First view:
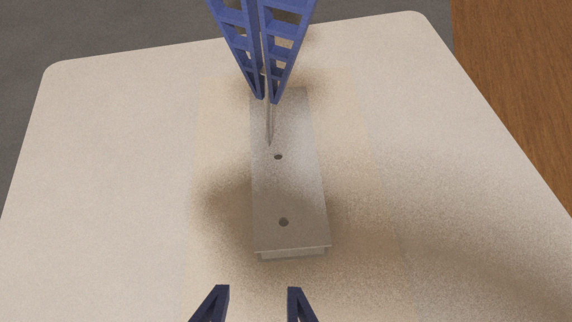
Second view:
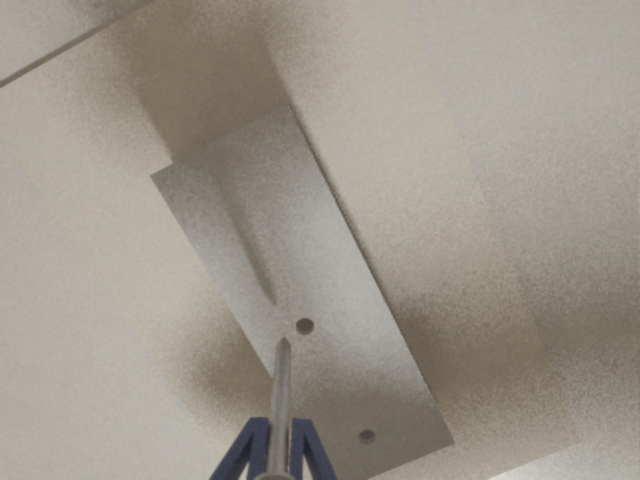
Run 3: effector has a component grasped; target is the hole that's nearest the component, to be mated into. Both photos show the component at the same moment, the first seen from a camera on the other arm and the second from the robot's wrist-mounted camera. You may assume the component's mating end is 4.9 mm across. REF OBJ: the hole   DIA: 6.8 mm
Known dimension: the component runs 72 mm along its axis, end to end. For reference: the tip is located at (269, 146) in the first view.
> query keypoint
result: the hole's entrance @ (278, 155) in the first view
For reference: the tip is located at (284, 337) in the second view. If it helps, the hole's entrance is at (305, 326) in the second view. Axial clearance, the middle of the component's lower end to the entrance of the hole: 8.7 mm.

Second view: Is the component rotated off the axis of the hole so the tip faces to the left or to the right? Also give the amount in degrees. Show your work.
Tip at (284, 337)
50 mm back along its center line: (278, 428)
If it were straight, that would be at (272, 439)
The difference has a component of 6.1 px to the right
At about 4.24 px/mm, that's 6.1 / 4.24 = 1.4 mm
Its back end leans asin(1.4 / 50) = 2° that way, so its tip points to the left
Final answer: left, 2°

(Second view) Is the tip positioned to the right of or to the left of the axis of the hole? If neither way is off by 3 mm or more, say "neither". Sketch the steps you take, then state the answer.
Tip at (284, 337), hole at (305, 326)
Gap along the axis ≈ 8.7 mm
Pushed straight in, it lands at (285, 325)
Its miss has a component of 19.2 px to the left
Scale that way ≈ 2.79 px/mm
Offset = 19.2 / 2.79 = 6.9 mm
Final answer: left

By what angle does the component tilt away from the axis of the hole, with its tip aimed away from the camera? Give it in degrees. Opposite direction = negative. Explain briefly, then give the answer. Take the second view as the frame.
If it were straight, the component would be seen about 28° from end-on
It's seen about 25° from end-on
Its back end leans 28 - 25 = 3° nearer to the camera, so its tip points further from the camera
Final answer: 3
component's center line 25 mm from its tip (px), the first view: (268, 123)
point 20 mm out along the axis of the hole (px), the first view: (276, 140)
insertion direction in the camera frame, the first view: [0.02, 0.54, 0.84]
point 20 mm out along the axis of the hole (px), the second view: (304, 355)
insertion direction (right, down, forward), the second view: [-0.01, -0.28, 0.96]
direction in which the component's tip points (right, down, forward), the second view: [-0.05, -0.23, 0.97]
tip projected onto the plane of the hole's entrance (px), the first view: (269, 152)
